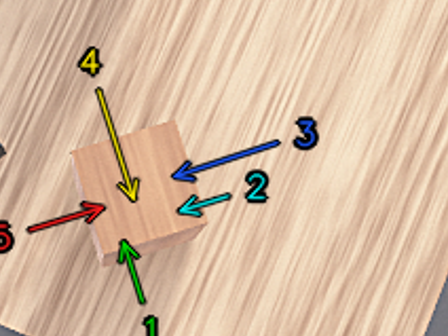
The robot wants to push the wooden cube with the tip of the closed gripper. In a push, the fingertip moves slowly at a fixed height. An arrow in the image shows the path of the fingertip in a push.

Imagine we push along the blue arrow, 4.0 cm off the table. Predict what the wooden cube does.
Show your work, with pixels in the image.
The push goes from [277, 142] to [174, 176].
In the image, it goes mostly left.
The center of mass is at [136, 198]. Projected to the push's height, it's at [138, 189].
The push's line passes through the center of mass.
Pushing left, through the center of mass, slides it with almost no turn.
Answer: It slides along with almost no turn.
